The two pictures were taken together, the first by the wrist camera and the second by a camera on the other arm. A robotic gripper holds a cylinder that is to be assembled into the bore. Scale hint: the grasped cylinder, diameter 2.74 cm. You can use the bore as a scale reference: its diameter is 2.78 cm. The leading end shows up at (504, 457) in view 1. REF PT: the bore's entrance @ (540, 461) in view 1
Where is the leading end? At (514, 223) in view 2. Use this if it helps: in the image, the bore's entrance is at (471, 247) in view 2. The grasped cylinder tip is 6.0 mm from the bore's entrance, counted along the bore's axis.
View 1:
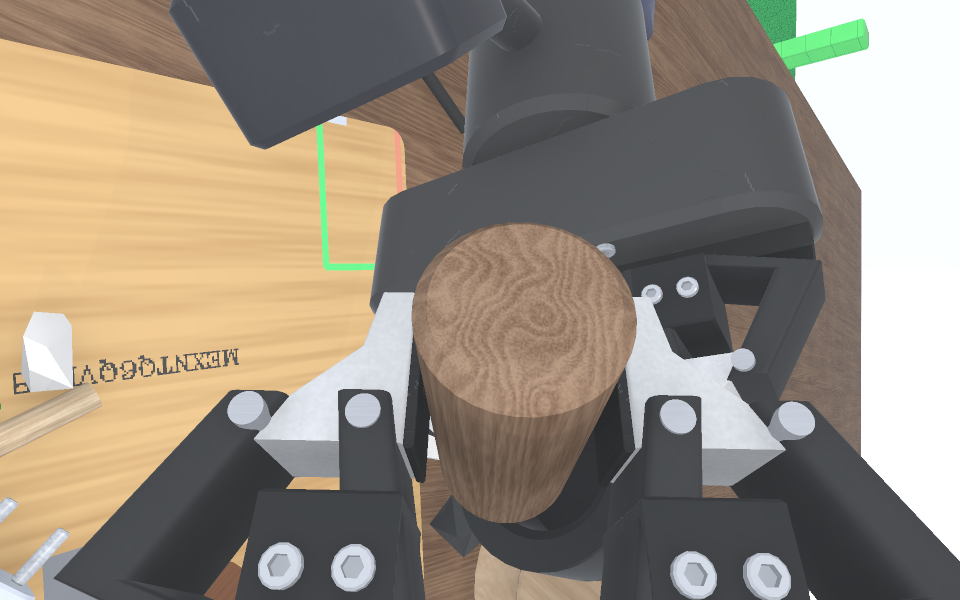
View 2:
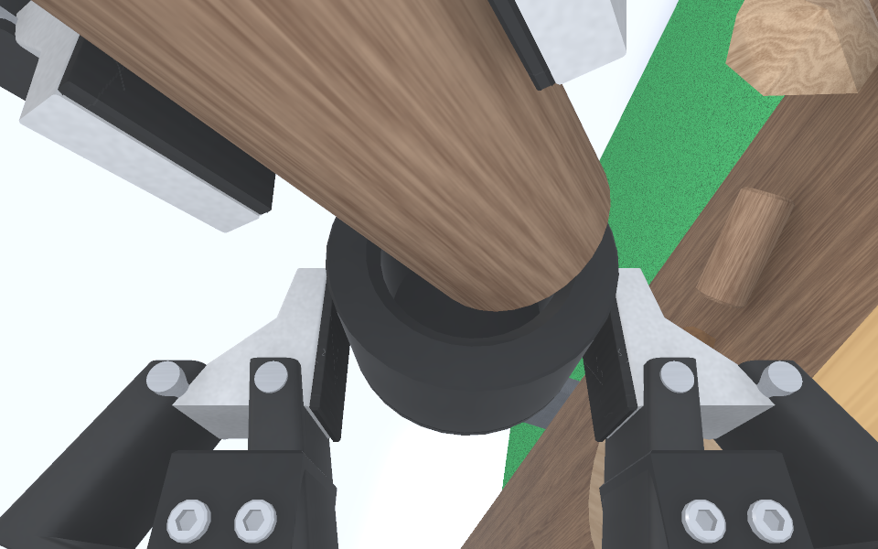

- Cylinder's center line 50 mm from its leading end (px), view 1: (517, 355)
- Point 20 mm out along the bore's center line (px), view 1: (496, 438)
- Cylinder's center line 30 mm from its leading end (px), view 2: (392, 81)
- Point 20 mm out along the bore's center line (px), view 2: (480, 155)
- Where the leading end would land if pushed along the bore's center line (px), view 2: (509, 246)
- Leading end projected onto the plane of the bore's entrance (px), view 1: (517, 463)

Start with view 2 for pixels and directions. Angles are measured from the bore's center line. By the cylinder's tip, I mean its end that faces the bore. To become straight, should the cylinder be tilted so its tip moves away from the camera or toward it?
It should be tilted so its tip moves toward the camera.

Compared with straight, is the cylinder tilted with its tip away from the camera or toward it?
It's tilted with its tip away from the camera.

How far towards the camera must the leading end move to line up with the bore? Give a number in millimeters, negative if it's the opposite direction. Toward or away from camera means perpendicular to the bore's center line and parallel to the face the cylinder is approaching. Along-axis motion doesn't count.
1.1

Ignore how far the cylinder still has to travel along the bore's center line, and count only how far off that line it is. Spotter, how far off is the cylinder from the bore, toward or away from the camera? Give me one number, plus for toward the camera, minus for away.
-1.1 mm
